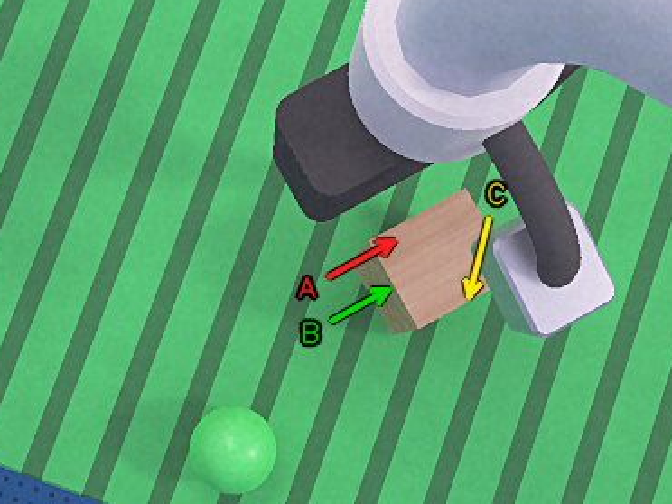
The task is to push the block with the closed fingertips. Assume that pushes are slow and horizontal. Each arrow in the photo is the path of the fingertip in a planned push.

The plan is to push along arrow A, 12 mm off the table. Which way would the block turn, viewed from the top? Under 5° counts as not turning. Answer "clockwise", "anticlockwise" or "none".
clockwise
